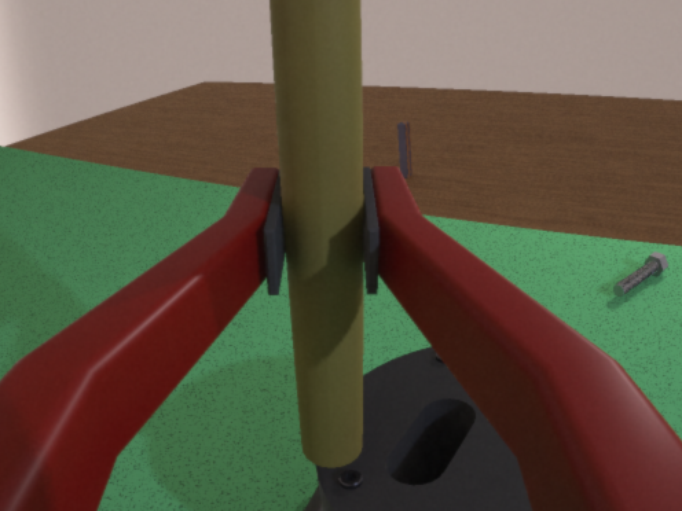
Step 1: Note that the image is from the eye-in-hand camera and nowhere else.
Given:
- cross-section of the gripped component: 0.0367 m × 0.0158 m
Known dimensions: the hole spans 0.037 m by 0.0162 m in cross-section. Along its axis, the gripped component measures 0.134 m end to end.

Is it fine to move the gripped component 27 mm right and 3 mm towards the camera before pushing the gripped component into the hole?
Not yet. Tilt the gripped component's upper end 4° left and 6° away from the camera, pivoting on its lower end. Roll it 31° clockwise, as seen from its upper end. Then make that move, and guide it straight in.
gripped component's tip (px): x=332, y=415
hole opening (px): x=432, y=439
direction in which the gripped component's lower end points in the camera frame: [0.03, 0.93, 0.37]
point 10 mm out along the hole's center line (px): x=433, y=412
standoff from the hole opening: 8 mm
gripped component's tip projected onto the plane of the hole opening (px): x=334, y=437
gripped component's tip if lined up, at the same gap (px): x=433, y=417
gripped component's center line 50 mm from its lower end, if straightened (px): x=314, y=256
